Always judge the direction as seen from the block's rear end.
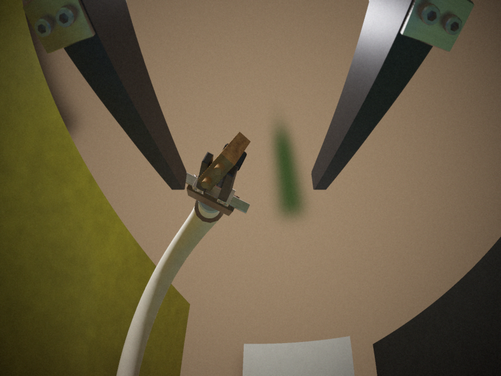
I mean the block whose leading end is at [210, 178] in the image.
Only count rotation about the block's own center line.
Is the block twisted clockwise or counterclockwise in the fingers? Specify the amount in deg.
16° counterclockwise
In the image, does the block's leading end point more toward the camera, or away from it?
Toward
